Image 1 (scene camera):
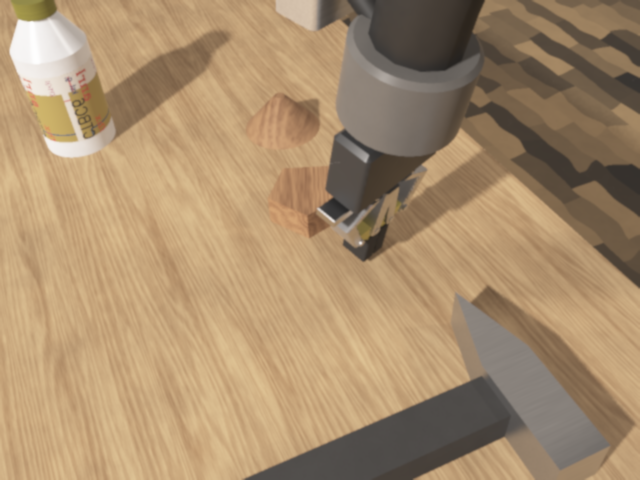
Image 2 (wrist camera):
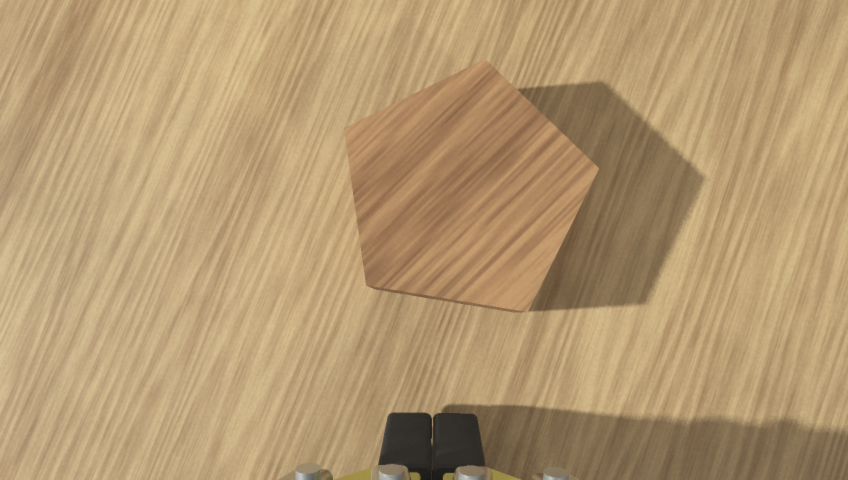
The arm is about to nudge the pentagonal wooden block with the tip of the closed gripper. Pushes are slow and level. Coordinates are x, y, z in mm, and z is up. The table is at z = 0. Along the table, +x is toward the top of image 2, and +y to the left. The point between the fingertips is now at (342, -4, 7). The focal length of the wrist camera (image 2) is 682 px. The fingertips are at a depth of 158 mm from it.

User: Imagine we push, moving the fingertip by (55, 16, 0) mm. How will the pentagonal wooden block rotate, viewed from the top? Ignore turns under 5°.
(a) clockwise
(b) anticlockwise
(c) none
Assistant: a

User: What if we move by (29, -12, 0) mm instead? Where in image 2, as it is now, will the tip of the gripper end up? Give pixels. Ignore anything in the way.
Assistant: (482, 329)
